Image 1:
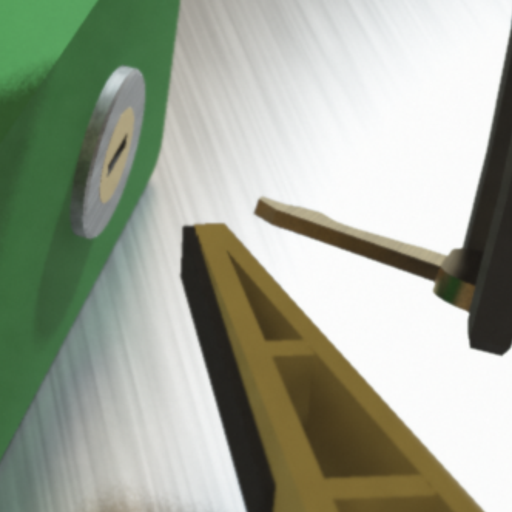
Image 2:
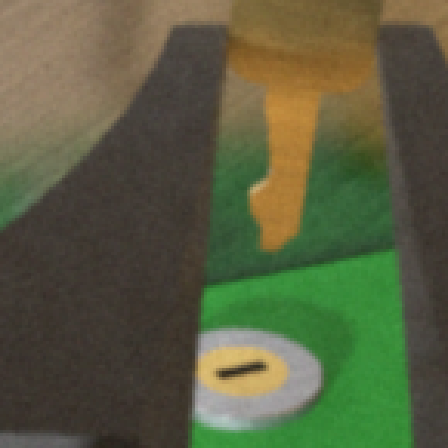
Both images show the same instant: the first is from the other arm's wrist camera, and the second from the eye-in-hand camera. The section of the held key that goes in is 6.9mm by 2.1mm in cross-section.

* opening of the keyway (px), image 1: [116, 155]
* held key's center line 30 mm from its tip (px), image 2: [302, 32]
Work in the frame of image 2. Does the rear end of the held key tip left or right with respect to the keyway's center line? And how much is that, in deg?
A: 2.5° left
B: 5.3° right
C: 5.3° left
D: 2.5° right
B
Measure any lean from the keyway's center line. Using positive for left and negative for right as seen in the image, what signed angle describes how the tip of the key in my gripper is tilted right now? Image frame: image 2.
5.3°
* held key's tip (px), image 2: [268, 245]
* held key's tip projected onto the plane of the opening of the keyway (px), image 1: [110, 163]
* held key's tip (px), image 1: [257, 204]
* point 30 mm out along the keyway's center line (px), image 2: [251, 175]
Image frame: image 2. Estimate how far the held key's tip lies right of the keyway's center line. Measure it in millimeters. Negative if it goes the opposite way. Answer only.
3
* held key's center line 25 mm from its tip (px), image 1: [459, 274]
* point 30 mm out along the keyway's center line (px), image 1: [345, 218]
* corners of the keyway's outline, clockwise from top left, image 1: [127, 131], [125, 146], [106, 180], [107, 164]
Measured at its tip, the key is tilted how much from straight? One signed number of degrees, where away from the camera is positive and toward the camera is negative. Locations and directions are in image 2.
-2.5°
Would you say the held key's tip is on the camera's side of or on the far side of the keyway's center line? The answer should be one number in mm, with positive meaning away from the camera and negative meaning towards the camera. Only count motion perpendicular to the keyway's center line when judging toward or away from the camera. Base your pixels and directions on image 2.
1
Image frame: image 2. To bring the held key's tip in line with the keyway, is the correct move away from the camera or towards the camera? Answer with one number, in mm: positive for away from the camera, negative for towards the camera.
-1
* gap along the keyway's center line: 19 mm
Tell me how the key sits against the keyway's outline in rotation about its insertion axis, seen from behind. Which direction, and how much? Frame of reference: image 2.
Clockwise, 28.4 degrees
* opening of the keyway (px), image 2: [241, 370]
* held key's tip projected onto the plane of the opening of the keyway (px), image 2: [261, 369]
